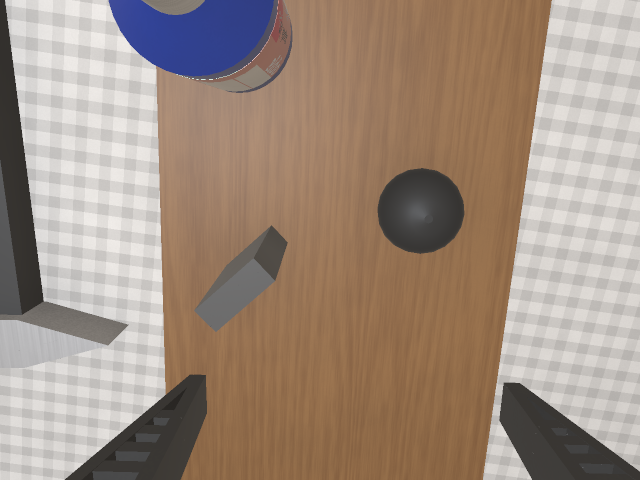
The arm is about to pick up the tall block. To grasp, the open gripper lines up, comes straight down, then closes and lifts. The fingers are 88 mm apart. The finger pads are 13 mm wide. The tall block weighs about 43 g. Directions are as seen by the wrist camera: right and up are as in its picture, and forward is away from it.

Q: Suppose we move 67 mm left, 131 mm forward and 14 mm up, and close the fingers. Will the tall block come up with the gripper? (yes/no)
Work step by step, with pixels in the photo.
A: Open fingertips: [142, 295] and [297, 299]
Their height above the table: 40 mm
Way in: clear.
The fingers overlap it by 39 mm from their tips.
They only catch its edge, so the first finger pushes it aside.
Answer: no
